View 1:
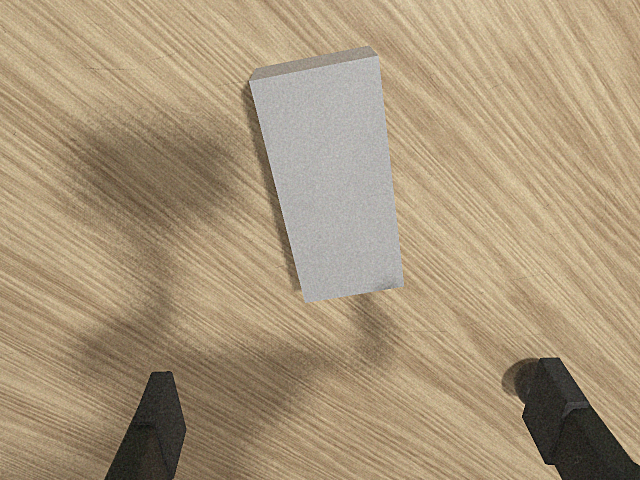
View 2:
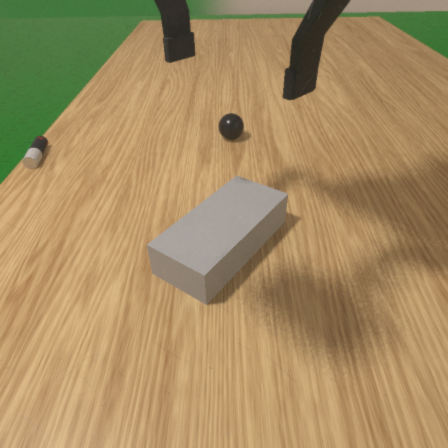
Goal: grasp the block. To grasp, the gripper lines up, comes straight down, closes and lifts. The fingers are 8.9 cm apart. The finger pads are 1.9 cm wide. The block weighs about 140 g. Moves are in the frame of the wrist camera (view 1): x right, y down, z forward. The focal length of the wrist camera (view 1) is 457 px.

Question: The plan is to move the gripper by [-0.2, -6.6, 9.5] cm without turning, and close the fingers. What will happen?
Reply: It's held firmly, and lifts cleanly.

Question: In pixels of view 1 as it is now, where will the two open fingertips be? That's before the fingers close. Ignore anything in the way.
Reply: [238, 186] and [430, 180]

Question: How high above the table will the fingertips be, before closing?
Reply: 1.3 cm

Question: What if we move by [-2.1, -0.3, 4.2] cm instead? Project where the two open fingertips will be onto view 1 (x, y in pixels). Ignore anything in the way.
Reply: [156, 349] and [413, 340]

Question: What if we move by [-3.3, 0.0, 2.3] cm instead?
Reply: [96, 374] and [388, 363]

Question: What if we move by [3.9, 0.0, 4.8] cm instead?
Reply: [329, 353] and [576, 345]

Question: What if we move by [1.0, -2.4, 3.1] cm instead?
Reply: [241, 292] and [516, 283]

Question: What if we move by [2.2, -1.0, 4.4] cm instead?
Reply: [281, 329] and [533, 320]
